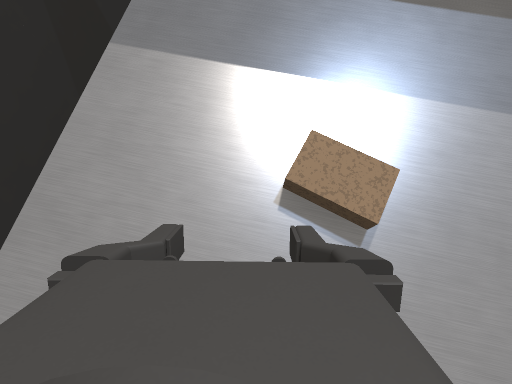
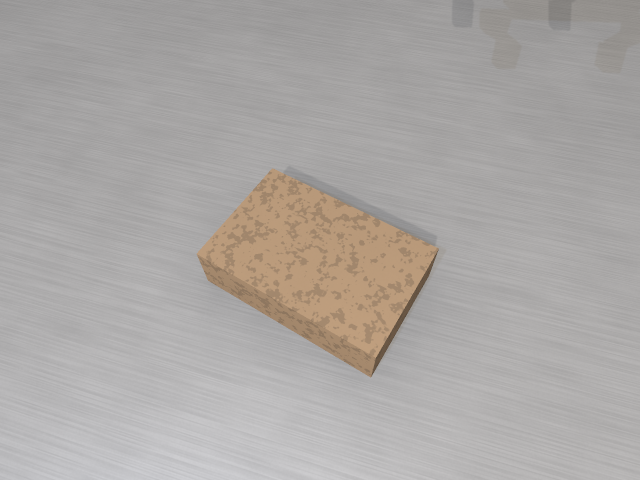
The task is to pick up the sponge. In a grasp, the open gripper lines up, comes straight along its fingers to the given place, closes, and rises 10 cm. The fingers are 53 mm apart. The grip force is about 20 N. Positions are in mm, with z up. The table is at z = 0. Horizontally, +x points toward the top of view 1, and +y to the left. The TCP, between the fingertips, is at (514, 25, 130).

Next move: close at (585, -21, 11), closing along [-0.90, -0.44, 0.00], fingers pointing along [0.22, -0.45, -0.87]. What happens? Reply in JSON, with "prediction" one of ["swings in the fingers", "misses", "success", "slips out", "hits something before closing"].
{"prediction": "slips out"}
